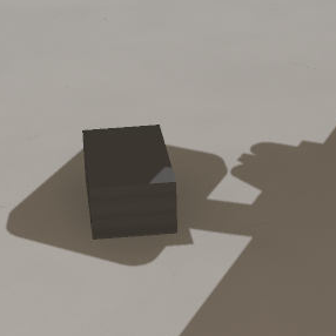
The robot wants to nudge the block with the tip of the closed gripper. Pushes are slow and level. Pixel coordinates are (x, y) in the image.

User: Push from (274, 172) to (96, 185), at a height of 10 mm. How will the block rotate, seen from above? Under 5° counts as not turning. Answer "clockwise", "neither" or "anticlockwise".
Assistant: clockwise
